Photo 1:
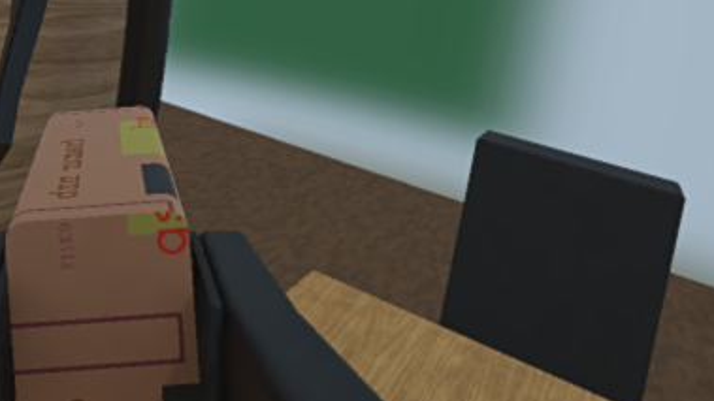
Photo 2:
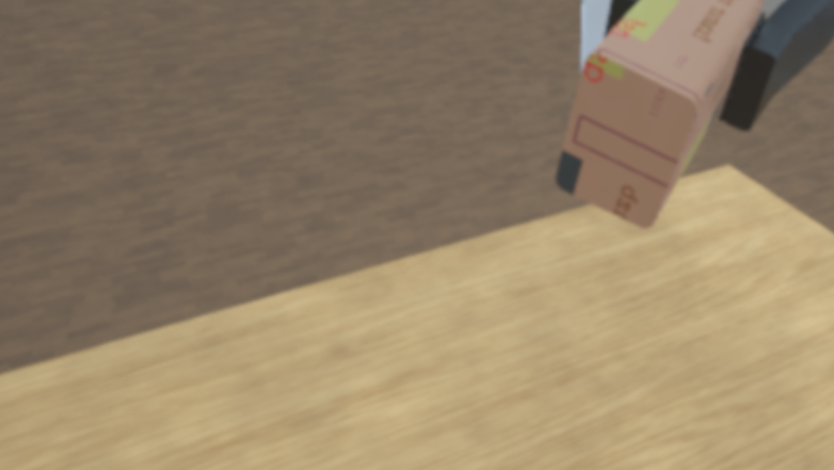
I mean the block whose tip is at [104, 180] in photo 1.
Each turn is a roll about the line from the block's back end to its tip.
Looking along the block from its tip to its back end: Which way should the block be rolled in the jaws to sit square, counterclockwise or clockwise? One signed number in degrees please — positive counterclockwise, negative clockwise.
4
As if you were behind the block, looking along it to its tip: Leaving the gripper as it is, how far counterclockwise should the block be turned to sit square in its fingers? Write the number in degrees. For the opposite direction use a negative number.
-4
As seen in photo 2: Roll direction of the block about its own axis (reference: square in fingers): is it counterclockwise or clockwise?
Clockwise
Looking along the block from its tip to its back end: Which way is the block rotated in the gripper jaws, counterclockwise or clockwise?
Clockwise
